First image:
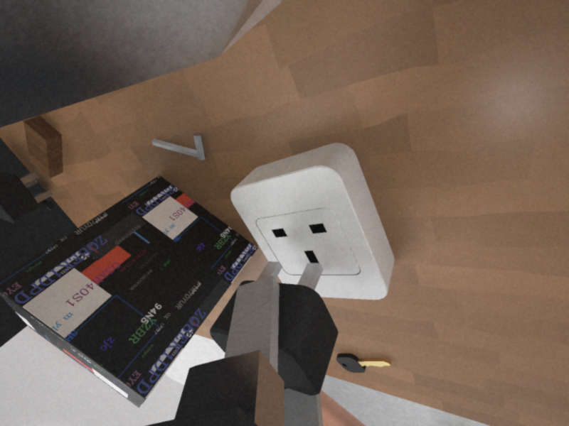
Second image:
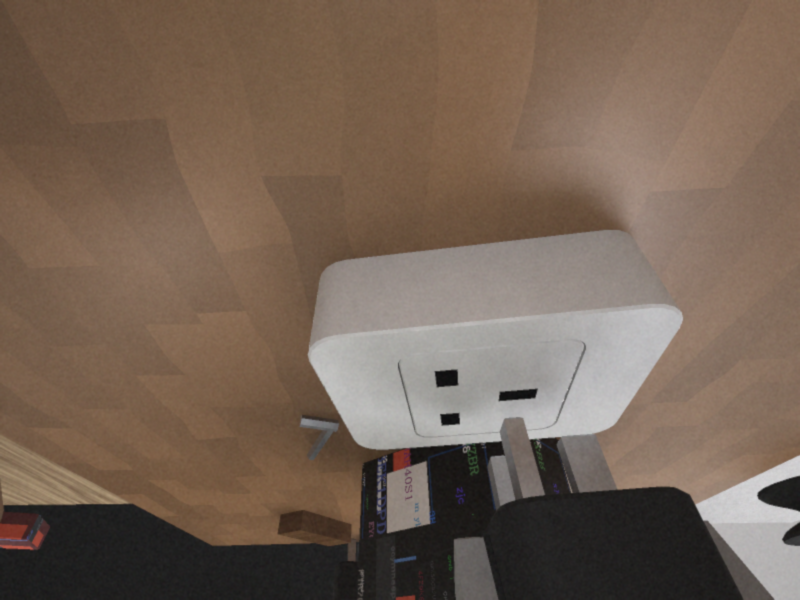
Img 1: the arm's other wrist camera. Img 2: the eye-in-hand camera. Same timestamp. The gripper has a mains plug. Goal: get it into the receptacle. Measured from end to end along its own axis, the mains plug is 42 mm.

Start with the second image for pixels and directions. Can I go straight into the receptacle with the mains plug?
Not yet. Swing the mains plug's rear end 2° to the left, pivoting on its leading end. Twist it 5° anticlockwise, as seen from its rear end. Move the mains plug 10.7 mm to the left and 5.1 mm nearer to the camera. Then guide it straight in.
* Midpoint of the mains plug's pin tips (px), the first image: (301, 278)
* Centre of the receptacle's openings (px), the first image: (305, 246)
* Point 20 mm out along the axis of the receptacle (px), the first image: (288, 276)
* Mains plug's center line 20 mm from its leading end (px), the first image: (285, 313)
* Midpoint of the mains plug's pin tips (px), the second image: (543, 439)
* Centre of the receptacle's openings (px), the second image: (487, 397)
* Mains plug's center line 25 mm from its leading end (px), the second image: (582, 568)
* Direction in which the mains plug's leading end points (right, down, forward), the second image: [-0.06, -0.75, 0.66]
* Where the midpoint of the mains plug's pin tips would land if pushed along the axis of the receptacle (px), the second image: (532, 399)
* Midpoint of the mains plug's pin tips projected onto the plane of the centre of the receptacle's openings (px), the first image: (309, 263)
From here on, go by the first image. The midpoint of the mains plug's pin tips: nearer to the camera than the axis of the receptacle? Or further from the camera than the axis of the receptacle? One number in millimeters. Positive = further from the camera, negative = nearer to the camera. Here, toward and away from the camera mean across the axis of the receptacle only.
10.3
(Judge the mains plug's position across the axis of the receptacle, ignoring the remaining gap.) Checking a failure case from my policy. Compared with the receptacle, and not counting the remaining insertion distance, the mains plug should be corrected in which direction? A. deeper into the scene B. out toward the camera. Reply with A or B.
B
